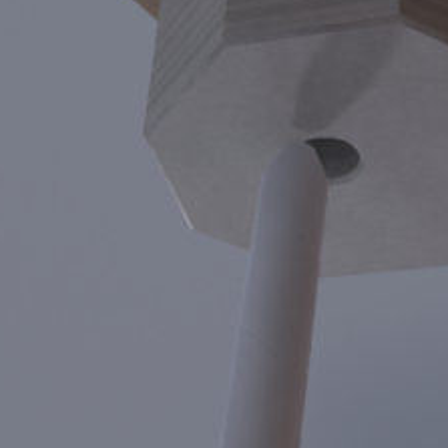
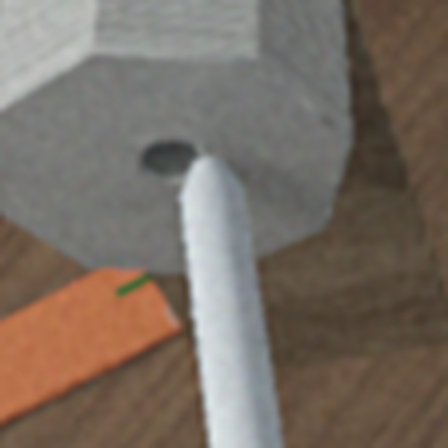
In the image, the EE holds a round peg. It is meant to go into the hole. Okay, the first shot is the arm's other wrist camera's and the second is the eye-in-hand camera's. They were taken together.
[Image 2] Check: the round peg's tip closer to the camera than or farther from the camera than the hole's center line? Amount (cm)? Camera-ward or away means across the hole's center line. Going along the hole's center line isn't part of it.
Closer, 0.16 cm
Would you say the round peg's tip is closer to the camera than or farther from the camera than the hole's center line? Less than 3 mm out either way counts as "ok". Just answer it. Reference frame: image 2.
ok
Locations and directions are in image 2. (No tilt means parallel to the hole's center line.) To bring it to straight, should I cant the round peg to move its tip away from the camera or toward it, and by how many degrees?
Tip toward the camera, 2.0°
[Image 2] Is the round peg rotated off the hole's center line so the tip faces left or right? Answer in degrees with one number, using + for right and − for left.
-6.4
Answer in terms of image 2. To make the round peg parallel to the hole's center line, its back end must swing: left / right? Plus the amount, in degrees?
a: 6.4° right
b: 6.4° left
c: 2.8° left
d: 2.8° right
b
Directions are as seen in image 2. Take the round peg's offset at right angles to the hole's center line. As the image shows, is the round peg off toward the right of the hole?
Yes
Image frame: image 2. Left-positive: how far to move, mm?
4.0 mm
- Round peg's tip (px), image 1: [298, 154]
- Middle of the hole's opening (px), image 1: [326, 161]
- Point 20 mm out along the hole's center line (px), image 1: [322, 336]
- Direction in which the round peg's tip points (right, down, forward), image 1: [0.14, -0.65, 0.74]
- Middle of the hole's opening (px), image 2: [171, 162]
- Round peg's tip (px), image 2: [209, 167]
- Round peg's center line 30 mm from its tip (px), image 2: [242, 414]
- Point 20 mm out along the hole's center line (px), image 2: [166, 320]
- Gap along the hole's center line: 0.18 cm
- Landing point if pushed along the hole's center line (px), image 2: [209, 154]
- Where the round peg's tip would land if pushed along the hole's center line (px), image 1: [299, 139]
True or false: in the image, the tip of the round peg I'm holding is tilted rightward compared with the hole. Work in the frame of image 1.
True
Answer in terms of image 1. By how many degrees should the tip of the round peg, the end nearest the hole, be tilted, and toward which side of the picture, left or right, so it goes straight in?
3.8° to the left
